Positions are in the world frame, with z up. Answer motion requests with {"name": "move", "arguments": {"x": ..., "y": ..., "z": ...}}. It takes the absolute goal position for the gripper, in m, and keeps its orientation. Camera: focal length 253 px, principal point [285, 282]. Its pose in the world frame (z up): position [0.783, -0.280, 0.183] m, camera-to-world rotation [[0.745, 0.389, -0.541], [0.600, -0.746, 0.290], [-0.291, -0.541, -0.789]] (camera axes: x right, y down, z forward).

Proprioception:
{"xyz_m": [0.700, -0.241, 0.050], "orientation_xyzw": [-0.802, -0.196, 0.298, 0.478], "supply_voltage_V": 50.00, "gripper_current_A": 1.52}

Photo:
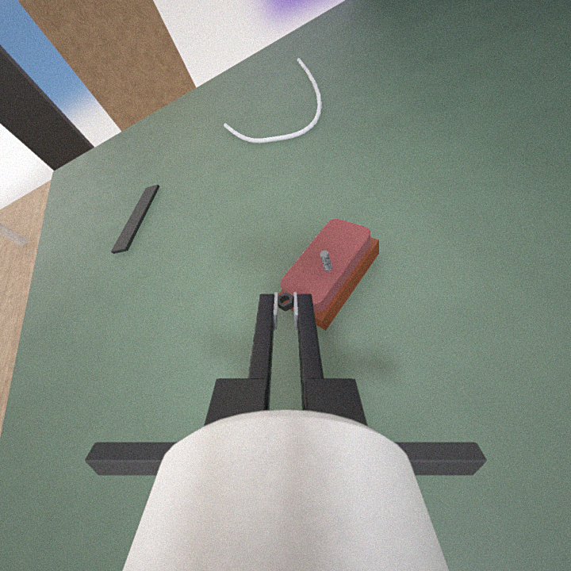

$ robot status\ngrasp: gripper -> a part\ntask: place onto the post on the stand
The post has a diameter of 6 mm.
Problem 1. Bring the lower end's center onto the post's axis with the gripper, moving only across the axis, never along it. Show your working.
Now at [0.700, -0.241, 0.050]
Move by [-0.003, 0.045, 0.000]
x: 0.700 - 0.003 = 0.697
y: -0.241 + 0.045 = -0.196
z: 0.050 + 0.000 = 0.050
=> {"name": "move", "arguments": {"x": 0.697, "y": -0.196, "z": 0.050}}

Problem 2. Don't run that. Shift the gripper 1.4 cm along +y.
{"name": "move", "arguments": {"x": 0.700, "y": -0.227, "z": 0.050}}
